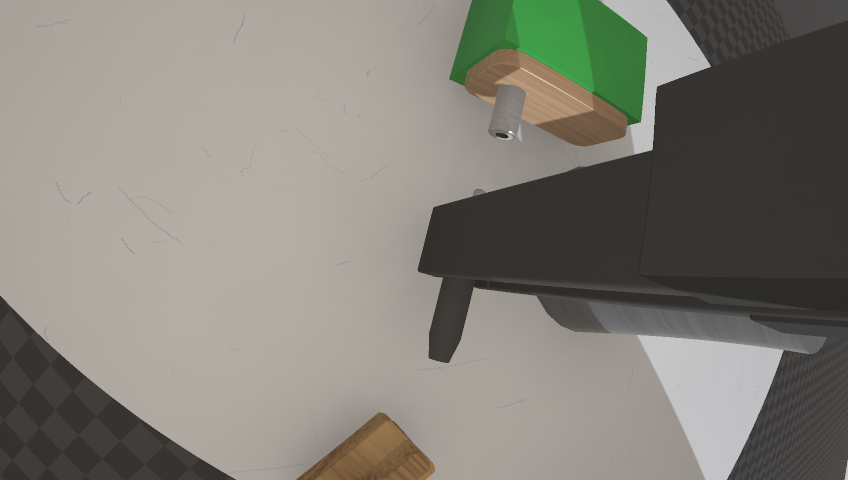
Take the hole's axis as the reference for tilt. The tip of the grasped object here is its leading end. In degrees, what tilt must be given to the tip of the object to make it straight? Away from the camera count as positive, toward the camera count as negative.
-2.3°
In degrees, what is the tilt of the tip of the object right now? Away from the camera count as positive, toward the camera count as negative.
+2.3°
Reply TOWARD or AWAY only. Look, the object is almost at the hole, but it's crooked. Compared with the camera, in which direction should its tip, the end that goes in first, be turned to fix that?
TOWARD
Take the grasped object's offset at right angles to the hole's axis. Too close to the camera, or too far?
Too far.
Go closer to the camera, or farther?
Closer.
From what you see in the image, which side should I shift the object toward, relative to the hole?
The right
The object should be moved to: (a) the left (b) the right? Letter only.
b
